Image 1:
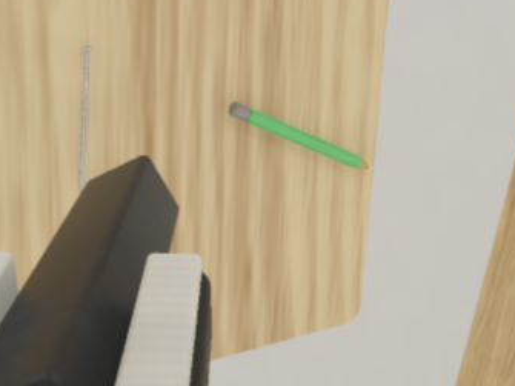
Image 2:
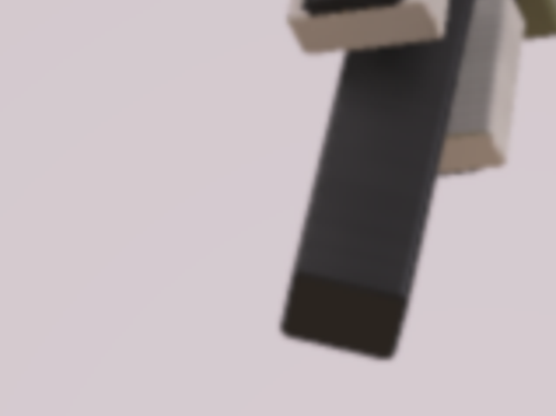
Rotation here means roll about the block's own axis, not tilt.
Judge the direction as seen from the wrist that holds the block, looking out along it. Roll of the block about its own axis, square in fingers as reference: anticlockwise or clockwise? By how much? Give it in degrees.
anticlockwise, 28°
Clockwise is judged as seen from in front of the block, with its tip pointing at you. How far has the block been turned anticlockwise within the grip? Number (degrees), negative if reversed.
-28
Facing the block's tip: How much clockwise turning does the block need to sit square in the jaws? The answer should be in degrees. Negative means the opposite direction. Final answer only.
-28
